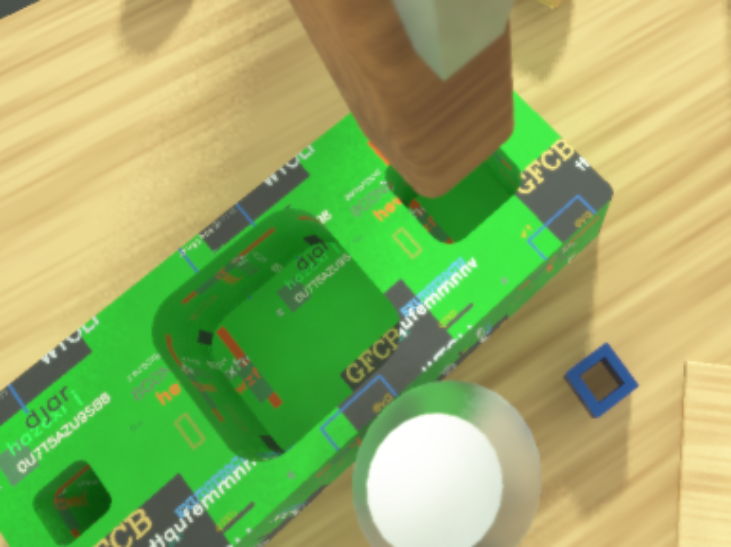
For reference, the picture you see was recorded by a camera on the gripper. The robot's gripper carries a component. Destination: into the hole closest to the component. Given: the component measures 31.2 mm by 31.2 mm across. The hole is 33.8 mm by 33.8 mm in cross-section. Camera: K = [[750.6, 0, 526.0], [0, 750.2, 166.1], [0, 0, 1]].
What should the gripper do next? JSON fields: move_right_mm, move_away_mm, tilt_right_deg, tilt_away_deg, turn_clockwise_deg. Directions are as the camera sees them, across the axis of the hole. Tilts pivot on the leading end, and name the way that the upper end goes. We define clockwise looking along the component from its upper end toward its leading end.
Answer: {"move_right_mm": 0.1, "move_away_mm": -0.2, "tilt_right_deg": 0, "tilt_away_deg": 0, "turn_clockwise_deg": 0}
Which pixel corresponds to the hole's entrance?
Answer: (453, 176)
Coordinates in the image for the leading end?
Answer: (437, 125)
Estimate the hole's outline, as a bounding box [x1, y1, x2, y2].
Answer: [375, 105, 531, 253]
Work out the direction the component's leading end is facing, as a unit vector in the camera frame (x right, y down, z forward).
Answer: [0.00, 0.33, 0.94]
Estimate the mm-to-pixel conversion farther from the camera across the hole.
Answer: 3.1
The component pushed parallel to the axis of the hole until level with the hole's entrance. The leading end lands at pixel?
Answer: (452, 176)
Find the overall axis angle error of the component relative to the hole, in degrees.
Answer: 0 deg
